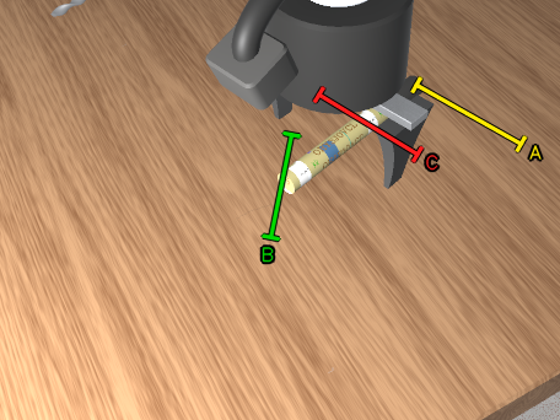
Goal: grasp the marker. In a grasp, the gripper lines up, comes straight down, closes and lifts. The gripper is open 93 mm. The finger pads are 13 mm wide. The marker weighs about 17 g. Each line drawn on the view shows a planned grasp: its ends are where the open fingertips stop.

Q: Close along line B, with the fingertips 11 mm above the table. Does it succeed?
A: No.
